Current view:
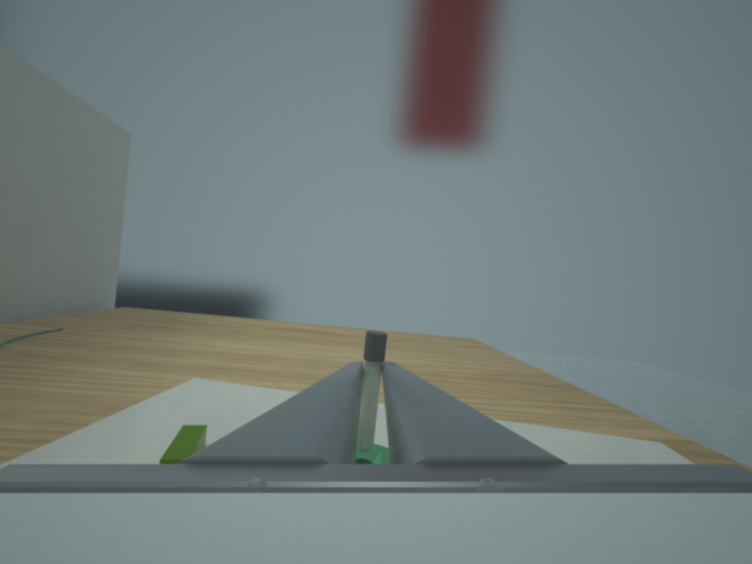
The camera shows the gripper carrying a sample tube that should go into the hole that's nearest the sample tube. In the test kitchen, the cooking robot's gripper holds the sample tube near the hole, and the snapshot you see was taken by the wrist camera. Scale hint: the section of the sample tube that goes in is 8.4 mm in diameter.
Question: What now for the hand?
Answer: It's lined up and straight, so guide it straight in.
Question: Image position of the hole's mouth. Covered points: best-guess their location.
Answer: (362, 464)
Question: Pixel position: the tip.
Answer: (364, 451)
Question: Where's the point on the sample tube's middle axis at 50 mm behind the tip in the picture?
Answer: (375, 345)
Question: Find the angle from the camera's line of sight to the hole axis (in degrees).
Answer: 62 deg
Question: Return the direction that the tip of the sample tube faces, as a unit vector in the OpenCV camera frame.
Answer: [-0.11, 0.99, 0.01]
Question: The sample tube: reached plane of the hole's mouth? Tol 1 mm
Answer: No
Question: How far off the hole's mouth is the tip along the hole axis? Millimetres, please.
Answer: 6.1 mm
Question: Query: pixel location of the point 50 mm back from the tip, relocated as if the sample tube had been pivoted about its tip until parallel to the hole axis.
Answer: (375, 345)
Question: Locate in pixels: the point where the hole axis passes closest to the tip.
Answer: (363, 451)
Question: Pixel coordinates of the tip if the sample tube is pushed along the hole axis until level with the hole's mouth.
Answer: (362, 464)
